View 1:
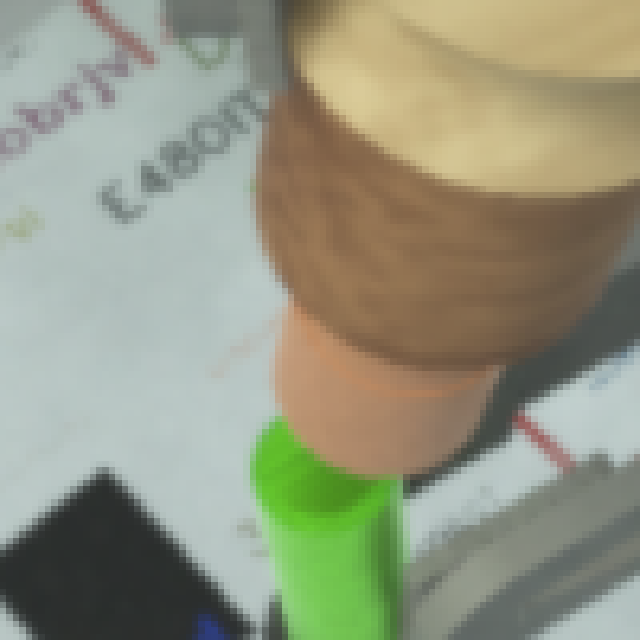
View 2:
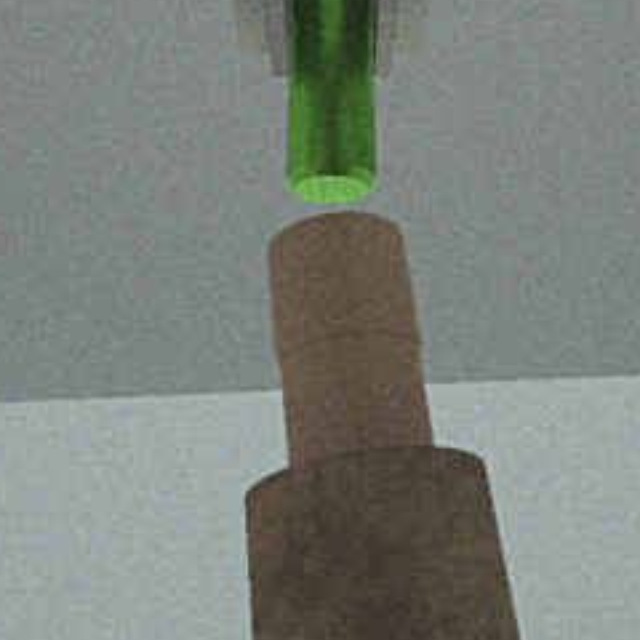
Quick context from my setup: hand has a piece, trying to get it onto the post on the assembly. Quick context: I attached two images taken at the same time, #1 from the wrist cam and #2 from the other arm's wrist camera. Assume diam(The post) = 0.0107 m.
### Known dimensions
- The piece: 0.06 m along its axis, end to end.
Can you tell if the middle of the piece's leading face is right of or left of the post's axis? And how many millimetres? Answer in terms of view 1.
Right, 5 mm
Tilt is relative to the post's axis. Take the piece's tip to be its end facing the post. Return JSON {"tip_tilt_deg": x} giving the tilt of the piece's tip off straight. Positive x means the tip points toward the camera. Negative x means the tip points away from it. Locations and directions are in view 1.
{"tip_tilt_deg": -2}
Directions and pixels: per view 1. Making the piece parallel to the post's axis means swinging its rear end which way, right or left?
Left
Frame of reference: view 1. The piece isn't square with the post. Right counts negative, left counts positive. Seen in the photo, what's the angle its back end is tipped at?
-11°
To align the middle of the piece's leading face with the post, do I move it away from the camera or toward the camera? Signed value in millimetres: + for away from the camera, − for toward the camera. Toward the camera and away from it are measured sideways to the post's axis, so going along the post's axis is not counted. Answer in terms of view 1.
-2
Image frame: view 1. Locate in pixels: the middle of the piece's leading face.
[379, 378]
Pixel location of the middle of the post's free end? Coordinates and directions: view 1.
[324, 459]
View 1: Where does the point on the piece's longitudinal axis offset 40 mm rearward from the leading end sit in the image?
[485, 68]
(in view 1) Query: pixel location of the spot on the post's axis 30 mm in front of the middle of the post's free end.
[288, 257]
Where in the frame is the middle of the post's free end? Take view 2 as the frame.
[331, 189]
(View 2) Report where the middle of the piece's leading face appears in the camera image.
[335, 244]
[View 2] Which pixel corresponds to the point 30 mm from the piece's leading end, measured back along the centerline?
[373, 546]
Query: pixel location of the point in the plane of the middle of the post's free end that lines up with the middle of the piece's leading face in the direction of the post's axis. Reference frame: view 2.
[334, 173]
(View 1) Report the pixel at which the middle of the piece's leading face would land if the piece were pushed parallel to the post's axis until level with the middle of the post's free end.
[385, 427]
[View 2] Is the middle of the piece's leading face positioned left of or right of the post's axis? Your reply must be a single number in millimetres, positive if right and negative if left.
0
